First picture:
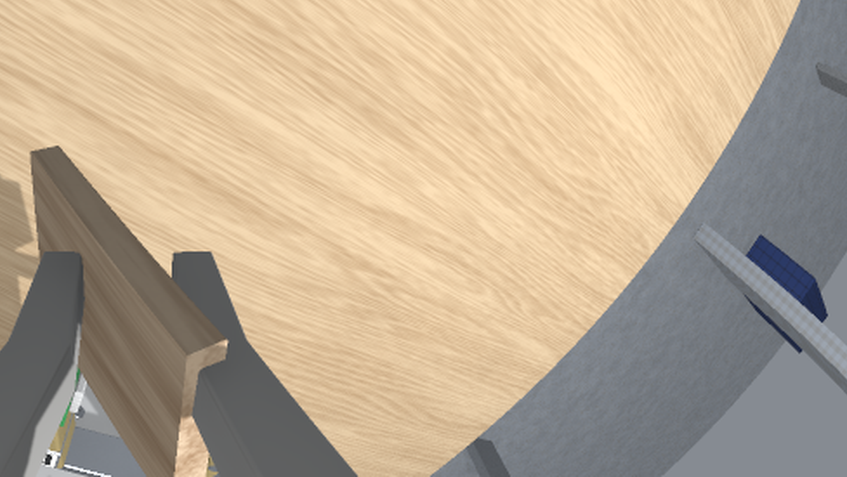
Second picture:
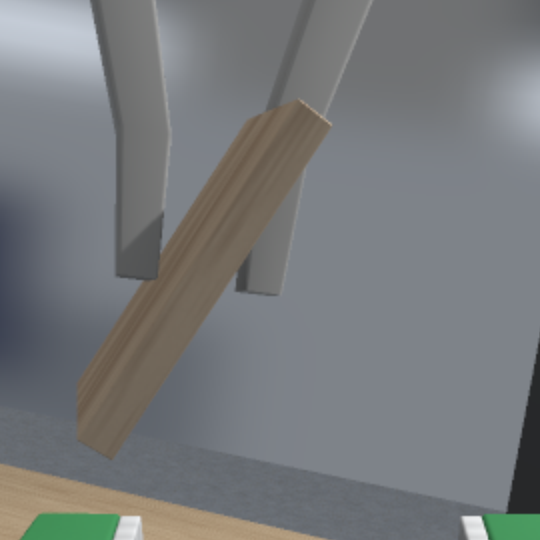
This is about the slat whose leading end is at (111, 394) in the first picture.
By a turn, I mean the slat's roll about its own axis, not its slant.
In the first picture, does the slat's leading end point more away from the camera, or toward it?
away

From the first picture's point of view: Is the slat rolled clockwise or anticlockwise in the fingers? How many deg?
anticlockwise, 27°

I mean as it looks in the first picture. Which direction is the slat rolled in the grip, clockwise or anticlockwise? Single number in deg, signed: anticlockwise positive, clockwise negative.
27
